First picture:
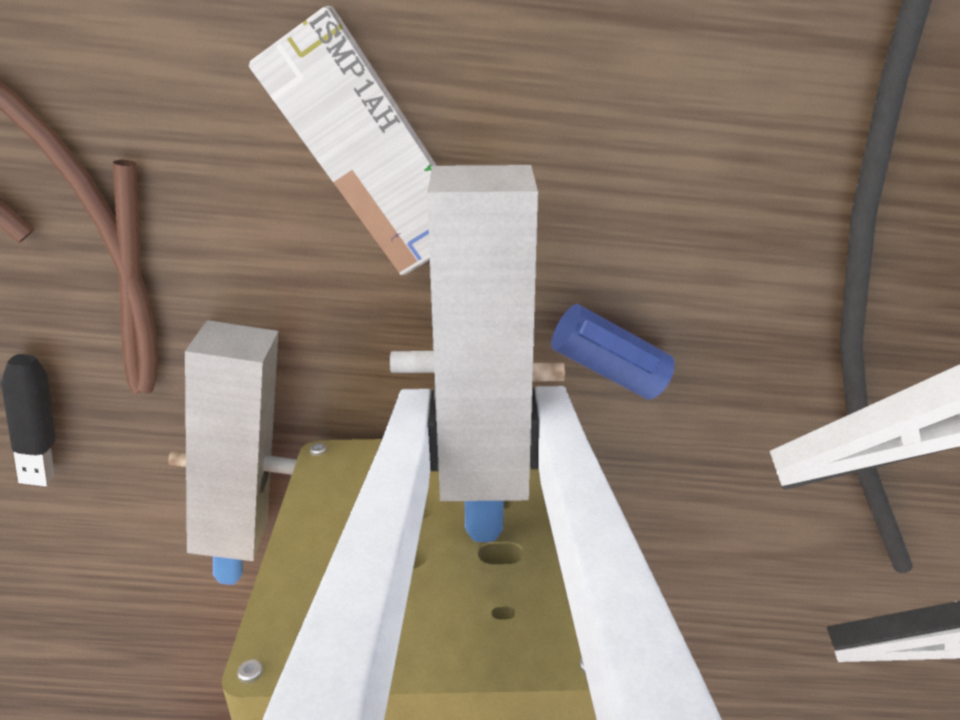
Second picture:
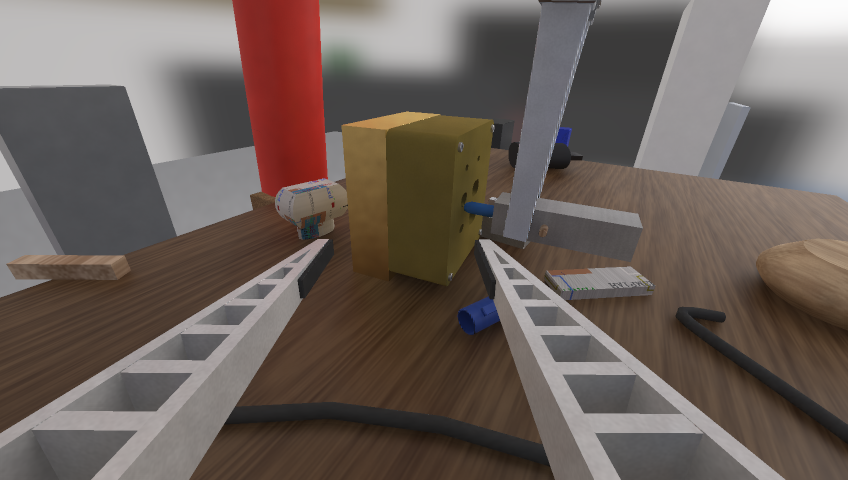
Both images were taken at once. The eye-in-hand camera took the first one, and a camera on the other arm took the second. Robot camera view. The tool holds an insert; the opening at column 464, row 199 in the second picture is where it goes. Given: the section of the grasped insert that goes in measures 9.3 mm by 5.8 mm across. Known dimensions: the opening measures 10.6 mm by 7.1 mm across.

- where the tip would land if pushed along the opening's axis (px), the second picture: (465, 206)
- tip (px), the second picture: (465, 206)
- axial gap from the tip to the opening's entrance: 0.02 cm
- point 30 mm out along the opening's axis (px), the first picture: (499, 450)
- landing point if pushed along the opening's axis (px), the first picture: (484, 537)

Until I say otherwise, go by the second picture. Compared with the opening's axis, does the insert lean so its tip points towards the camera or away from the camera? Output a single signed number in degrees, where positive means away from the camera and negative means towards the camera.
0.7

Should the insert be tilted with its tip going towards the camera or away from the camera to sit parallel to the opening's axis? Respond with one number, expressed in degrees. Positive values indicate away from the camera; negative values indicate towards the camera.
-0.7

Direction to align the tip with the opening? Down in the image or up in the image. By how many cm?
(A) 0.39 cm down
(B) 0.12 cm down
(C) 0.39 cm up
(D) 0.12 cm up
C
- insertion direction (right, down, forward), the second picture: [-0.92, -0.21, 0.34]
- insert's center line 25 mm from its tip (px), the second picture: (507, 214)
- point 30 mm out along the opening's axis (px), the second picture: (516, 208)

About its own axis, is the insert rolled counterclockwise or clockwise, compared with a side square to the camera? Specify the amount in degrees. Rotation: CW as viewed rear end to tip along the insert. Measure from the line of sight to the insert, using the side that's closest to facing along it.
Unclear from this view: probably between 10.0 degrees counterclockwise and 40.0 degrees counterclockwise. I'd look again from closer, or from another side.
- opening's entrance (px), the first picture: (500, 552)

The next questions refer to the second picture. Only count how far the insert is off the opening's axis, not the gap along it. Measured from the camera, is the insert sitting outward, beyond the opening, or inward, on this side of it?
Outward

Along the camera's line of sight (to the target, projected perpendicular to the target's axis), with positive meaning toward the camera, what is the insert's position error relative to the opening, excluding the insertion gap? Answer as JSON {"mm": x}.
{"mm": -5.6}
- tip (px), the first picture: (484, 536)

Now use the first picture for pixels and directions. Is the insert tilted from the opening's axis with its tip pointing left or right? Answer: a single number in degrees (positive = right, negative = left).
-0.7

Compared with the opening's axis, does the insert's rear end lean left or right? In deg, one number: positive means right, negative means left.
0.7
